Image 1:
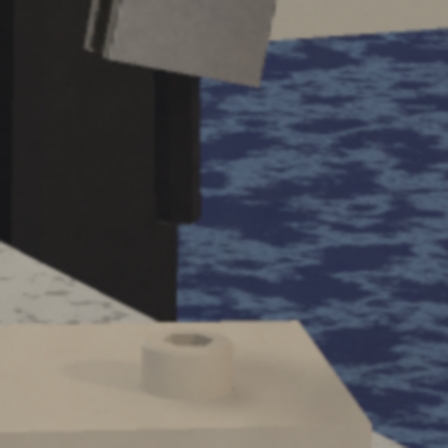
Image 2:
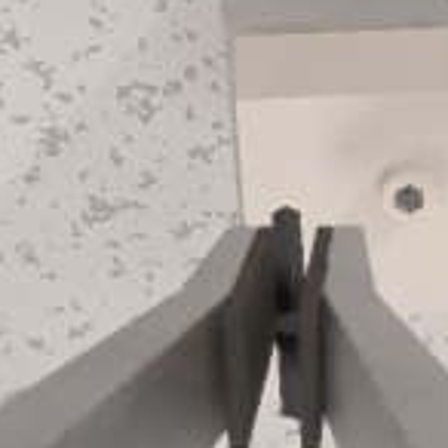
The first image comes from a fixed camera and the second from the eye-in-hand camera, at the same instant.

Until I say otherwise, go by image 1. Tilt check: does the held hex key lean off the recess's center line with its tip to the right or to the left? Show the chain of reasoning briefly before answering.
Tip at (178,221)
10 mm back along its center line: (177,129)
If it were straight, that would be at (180,129)
The difference has a component of 2.9 px to the left
At about 9.42 px/mm, that's 2.9 / 9.42 = 0.3 mm
Its tail end leans asin(0.3 / 10) = 2° that way, so its tip points to the right
So: Right
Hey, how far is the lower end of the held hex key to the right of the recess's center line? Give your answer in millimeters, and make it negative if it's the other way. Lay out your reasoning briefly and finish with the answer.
Tip at (178,221), recess at (188,339)
Gap along the axis ≈ 7.8 mm
Pushed straight in, it lands at (176,291)
Its miss has a component of 12.5 px to the left
Scale that way ≈ 9.52 px/mm
Offset = 12.5 / 9.52 = 1.3 mm
So: -1.3
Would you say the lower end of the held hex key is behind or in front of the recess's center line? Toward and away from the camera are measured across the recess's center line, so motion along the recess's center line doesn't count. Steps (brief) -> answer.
Image 1: tip at (178,221), recess at (188,339)
Image 2: tip at (286,218), recess at (409,199)
Let g be the gap along the axis, d the offset away from image 1's camera, and s the offset to the right in image 1
s ≈ -1.3 mm
In image 1 it looks 12.7 mm out along the axis: 0.97 g + 0.25 d = 12.7
In image 2 it looks -18.6 mm across the axis (right is positive): -0.89 d + 0.46 s = -18.6
Solving: g = 7.9 mm, d = 20.2 mm
So: Behind
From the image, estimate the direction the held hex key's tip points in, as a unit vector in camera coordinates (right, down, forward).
[-0.01, 0.97, 0.25]
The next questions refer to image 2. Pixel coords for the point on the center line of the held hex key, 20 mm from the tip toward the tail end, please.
(290,288)
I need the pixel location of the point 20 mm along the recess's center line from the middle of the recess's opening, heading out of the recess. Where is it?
(430,259)
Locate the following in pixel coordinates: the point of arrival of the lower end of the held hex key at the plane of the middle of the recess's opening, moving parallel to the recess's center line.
(283,196)
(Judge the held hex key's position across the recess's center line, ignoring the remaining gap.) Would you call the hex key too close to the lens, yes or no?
Yes
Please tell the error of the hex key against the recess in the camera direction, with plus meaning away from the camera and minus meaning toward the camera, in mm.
-5.7 mm
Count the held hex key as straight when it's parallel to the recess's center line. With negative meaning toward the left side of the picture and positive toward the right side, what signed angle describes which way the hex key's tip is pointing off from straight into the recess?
+2°
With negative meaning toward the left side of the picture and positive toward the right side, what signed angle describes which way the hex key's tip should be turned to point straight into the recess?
-2°
